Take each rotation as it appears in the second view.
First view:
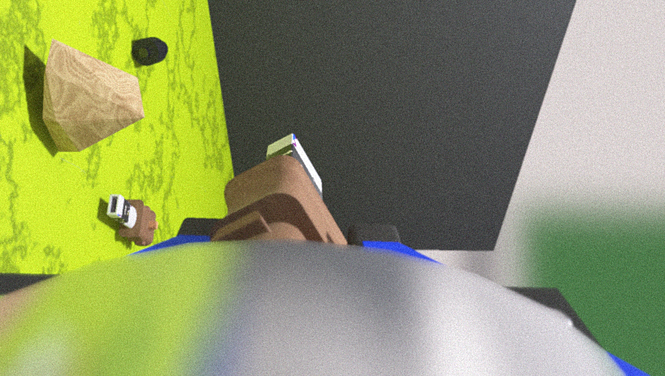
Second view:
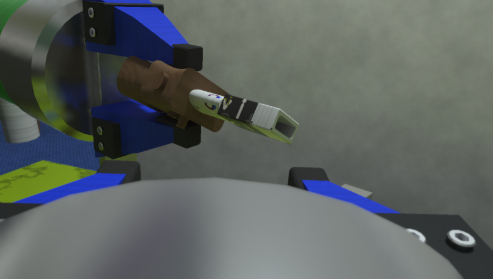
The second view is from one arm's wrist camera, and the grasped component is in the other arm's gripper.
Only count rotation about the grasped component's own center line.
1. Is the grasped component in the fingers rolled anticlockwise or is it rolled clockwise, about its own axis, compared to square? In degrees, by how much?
Clockwise, 31°

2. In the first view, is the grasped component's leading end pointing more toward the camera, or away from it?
Away

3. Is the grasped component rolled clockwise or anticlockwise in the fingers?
Clockwise
